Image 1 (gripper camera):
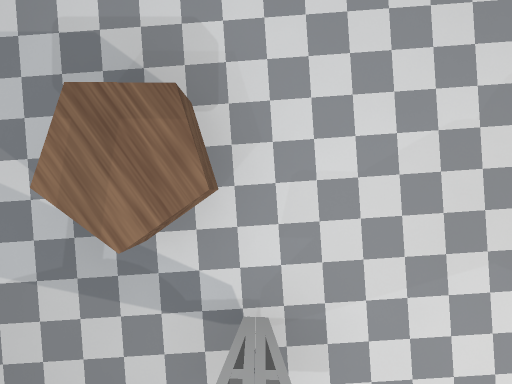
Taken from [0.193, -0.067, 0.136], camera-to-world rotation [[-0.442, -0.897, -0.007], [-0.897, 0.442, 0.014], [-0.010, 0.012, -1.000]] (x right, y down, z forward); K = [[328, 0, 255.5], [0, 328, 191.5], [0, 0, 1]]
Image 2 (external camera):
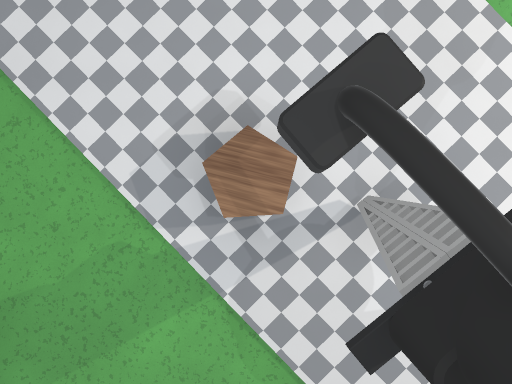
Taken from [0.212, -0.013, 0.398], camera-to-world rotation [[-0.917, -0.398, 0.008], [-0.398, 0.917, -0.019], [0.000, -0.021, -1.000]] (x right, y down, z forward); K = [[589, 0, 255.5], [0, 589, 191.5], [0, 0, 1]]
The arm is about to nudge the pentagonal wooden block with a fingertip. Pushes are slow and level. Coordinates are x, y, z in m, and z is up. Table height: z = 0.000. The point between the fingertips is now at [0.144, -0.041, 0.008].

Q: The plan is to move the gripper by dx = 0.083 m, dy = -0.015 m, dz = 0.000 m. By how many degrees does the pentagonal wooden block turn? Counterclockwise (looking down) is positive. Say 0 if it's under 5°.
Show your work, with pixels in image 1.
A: The push goes from [255, 330] to [195, 122].
In image 1, it goes mostly up.
The center of mass is at [134, 162]. Projected to the push's height, it's at [138, 163].
The push's line passes right of the center of mass.
Pushing up, right of the center of mass, turns it counterclockwise.
Answer: 45

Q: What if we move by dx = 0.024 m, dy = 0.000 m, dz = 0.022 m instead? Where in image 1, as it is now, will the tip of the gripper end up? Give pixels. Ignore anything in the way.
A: [221, 292]

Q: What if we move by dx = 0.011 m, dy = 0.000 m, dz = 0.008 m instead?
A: [241, 312]

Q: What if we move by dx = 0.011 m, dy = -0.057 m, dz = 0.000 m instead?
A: [375, 241]

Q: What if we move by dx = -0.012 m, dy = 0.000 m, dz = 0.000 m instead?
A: [268, 356]

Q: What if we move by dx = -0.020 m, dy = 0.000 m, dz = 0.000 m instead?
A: [278, 376]
